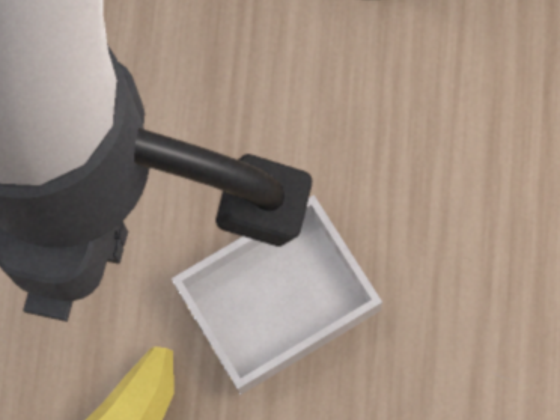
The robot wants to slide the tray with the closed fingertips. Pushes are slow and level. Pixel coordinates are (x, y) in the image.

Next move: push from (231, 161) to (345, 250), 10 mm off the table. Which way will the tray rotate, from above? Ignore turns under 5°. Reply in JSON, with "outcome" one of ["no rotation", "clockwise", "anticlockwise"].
{"outcome": "clockwise"}
